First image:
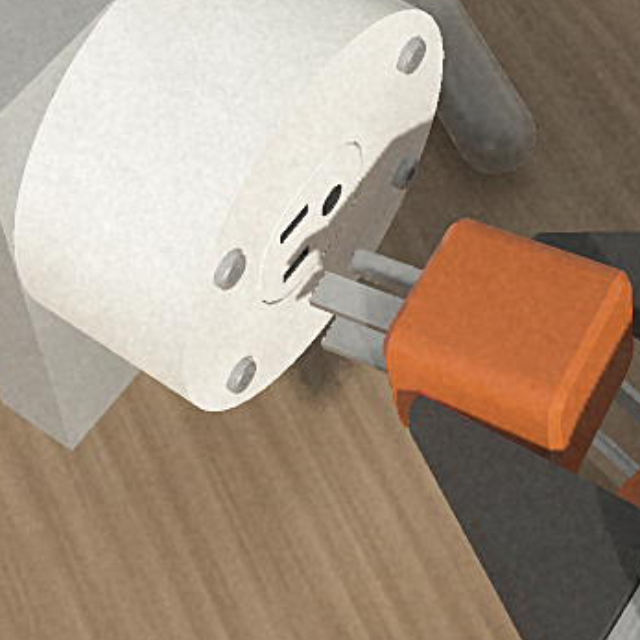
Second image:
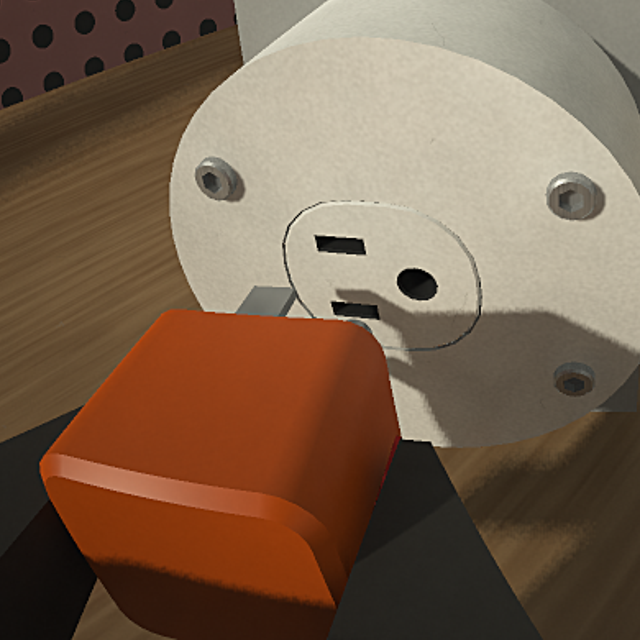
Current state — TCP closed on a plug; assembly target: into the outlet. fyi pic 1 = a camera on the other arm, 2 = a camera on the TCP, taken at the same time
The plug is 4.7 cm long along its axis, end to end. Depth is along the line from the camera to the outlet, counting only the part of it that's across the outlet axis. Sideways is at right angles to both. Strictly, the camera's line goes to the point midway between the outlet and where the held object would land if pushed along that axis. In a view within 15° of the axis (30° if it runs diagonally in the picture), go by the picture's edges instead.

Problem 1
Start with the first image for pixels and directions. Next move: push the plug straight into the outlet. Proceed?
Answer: No. Tilt the plug's rear end 9° toward the bottom of the picture and 6° away from the viewer, pivoting on its tip. Shift the plug 7.0 mm toward the top of the picture and 1.6 mm away from the viewer. Then guide it straight in.
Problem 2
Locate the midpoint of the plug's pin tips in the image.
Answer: [337, 286]
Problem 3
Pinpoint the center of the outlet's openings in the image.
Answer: [312, 223]
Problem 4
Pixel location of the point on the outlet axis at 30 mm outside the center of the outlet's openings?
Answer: [461, 310]
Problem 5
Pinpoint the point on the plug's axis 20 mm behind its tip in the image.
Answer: [444, 326]
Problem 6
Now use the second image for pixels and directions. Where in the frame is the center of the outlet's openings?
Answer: [379, 281]
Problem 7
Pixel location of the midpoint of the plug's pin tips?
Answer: [317, 329]
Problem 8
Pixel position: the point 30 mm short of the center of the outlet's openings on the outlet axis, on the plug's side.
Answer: [316, 433]
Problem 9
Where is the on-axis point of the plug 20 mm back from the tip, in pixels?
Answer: [276, 416]
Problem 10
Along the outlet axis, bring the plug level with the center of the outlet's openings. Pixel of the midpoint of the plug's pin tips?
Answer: [338, 287]
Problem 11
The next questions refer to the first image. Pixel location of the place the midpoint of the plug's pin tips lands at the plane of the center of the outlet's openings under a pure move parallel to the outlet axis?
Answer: [289, 257]
